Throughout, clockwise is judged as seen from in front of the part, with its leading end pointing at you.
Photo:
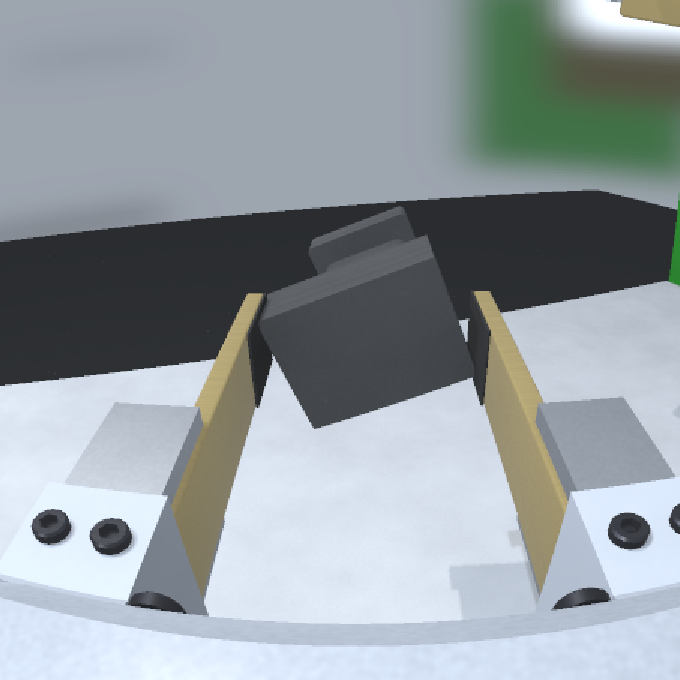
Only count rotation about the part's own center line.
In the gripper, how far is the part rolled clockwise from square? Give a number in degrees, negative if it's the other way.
21.0
